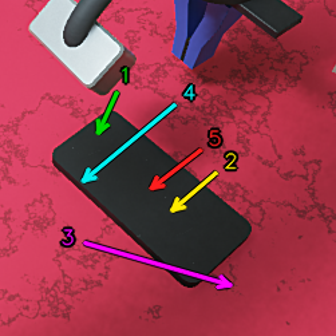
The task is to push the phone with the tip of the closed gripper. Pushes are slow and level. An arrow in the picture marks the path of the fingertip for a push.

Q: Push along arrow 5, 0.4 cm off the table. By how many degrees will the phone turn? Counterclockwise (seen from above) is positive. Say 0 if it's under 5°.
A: 0
